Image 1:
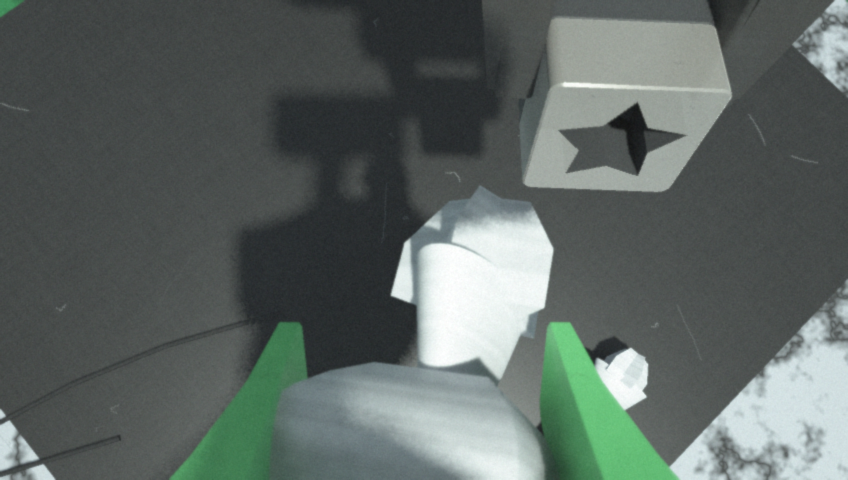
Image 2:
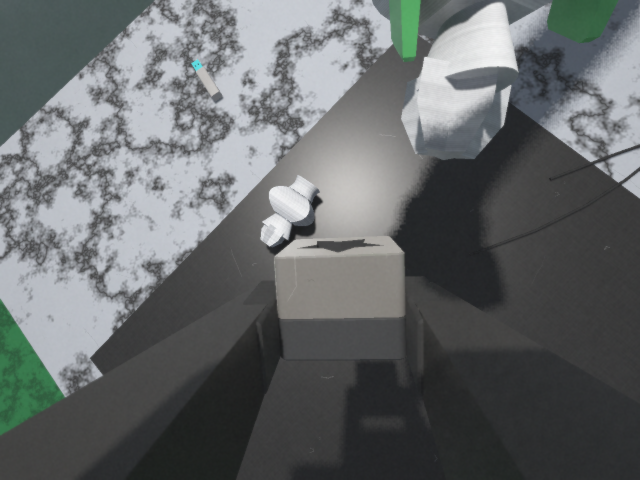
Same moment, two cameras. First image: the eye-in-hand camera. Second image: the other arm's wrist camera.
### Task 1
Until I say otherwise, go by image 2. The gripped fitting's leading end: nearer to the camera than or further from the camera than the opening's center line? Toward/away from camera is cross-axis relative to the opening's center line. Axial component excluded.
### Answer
Nearer

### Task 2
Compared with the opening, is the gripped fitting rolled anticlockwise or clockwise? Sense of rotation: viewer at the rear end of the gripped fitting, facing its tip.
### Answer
Anticlockwise

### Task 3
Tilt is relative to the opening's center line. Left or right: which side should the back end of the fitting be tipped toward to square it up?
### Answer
Left

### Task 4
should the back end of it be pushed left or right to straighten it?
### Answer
left

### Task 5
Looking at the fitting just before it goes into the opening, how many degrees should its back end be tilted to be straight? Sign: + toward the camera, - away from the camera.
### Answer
+4°

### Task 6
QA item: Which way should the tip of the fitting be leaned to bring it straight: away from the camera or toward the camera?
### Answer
The tip should be leaned 4° away from the camera.
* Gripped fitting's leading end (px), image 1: [492, 208]
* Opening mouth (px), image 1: [616, 145]
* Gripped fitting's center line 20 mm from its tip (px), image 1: [466, 333]
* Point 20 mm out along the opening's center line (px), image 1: [629, 242]
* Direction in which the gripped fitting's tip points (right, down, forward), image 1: [0.22, -0.89, 0.41]
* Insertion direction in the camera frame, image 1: [0.03, -0.89, 0.46]
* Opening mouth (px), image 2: [339, 244]
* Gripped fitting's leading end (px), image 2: [444, 154]
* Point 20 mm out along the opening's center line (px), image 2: [336, 169]
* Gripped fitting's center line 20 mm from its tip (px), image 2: [461, 61]
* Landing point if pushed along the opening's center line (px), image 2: [444, 248]
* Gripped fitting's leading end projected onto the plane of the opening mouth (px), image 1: [490, 99]

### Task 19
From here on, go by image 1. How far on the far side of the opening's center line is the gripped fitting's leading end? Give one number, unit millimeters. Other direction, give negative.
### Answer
-16.9

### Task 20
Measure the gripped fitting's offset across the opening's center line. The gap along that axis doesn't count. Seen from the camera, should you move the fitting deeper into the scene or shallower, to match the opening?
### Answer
Deeper
